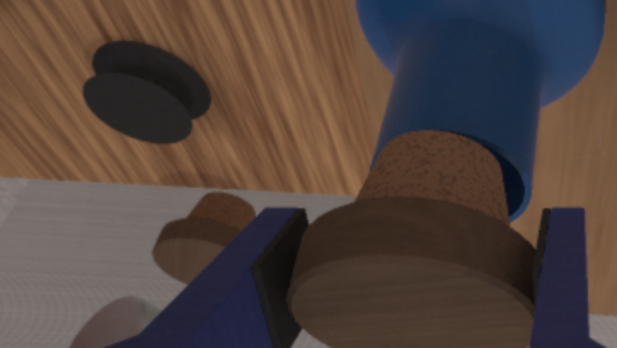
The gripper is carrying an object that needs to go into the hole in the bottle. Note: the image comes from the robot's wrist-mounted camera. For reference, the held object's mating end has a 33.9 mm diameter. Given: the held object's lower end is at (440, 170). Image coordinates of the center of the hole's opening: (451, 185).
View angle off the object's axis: 53.0 degrees
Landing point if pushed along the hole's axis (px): (444, 151)
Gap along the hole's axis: 5.5 mm
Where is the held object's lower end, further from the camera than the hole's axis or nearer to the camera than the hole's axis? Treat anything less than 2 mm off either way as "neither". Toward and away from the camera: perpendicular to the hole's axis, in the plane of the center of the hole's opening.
Nearer
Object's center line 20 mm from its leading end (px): (428, 248)
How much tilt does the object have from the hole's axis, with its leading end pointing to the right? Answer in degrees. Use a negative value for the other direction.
-1.5
